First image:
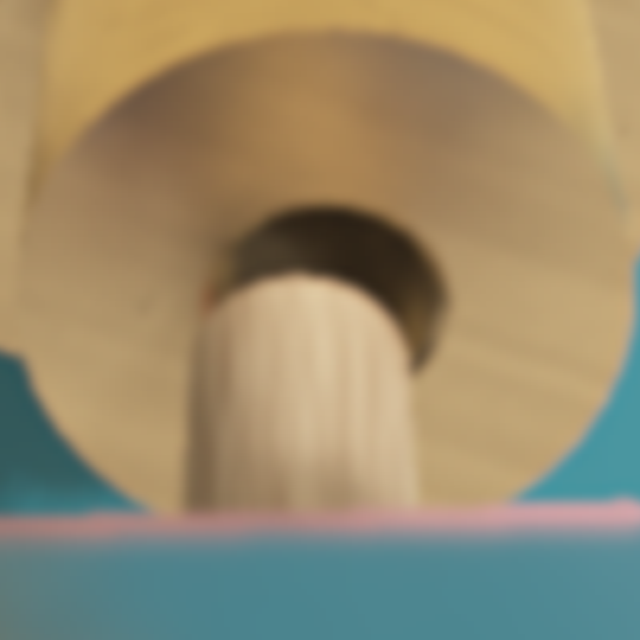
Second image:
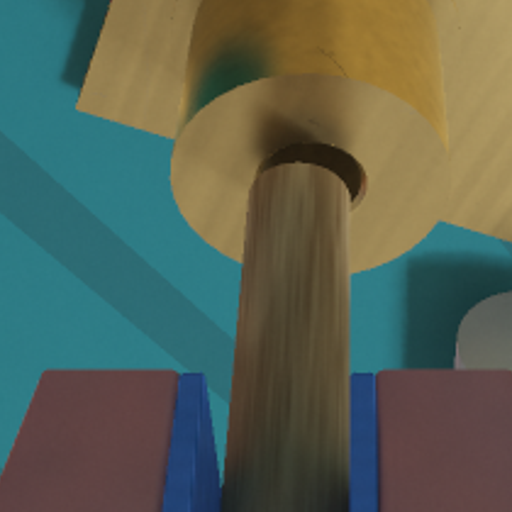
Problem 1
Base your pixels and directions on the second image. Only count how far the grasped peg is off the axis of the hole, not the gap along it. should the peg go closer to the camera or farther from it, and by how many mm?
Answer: farther from the camera, 1.1 mm

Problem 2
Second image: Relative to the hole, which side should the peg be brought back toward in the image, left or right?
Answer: Right

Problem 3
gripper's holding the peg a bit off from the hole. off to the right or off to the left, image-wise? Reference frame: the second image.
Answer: to the left

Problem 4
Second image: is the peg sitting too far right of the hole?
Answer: no
